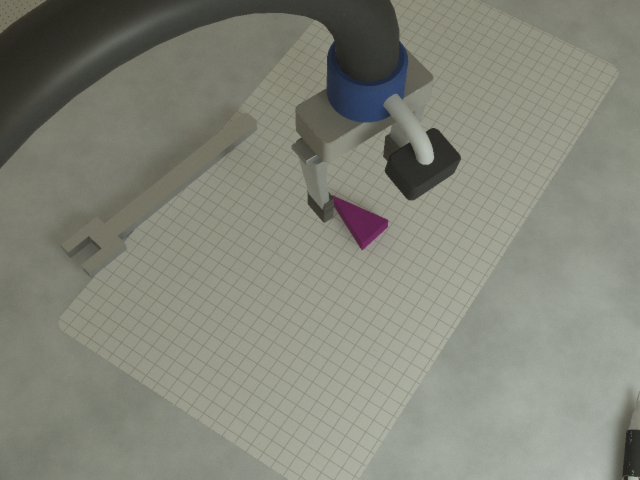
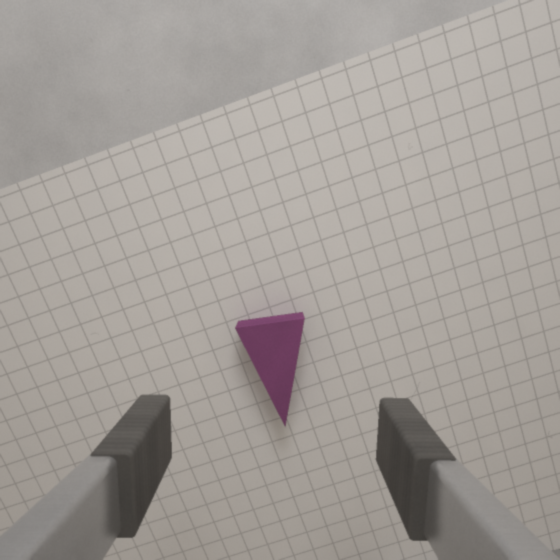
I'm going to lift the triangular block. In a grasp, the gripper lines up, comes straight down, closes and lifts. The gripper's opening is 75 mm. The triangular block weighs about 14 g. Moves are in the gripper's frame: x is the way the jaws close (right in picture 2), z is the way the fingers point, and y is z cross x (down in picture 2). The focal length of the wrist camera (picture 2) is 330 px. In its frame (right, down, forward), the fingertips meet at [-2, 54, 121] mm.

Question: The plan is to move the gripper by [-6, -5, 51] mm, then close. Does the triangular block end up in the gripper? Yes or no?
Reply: No
